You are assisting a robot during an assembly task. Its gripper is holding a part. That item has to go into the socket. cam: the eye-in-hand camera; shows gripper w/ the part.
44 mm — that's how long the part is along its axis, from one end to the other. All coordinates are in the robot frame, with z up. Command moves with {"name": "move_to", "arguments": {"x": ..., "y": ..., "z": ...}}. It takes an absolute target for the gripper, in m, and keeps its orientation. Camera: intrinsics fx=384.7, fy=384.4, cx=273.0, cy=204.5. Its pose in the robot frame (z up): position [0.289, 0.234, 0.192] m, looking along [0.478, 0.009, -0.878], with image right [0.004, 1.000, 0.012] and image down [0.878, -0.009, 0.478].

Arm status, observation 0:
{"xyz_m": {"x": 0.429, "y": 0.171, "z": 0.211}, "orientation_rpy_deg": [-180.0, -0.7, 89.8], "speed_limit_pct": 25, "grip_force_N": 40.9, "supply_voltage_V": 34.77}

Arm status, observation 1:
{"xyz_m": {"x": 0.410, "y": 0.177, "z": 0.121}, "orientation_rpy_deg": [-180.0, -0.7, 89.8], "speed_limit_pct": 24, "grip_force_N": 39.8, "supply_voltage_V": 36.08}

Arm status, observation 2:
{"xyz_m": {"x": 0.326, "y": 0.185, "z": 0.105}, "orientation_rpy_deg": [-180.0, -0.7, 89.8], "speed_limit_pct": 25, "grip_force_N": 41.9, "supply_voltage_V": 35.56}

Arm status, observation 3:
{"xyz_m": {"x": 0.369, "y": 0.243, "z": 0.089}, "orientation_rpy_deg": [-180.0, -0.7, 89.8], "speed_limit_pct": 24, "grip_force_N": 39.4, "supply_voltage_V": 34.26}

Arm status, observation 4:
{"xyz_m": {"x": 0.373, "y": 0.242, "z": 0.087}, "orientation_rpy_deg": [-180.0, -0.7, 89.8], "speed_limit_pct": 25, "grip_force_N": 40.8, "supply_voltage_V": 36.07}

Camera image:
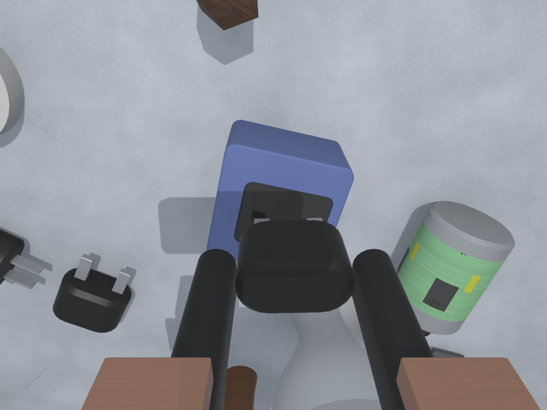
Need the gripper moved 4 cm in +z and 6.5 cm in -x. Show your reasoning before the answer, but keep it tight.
Now at {"x": 0.373, "y": 0.242, "z": 0.087}
Move by {"x": -0.065, "y": 0.000, "z": 0.040}
x: 0.373 - 0.065 = 0.308
y: 0.242 + 0.000 = 0.242
z: 0.087 + 0.040 = 0.127
Answer: {"name": "move_to", "arguments": {"x": 0.308, "y": 0.242, "z": 0.127}}
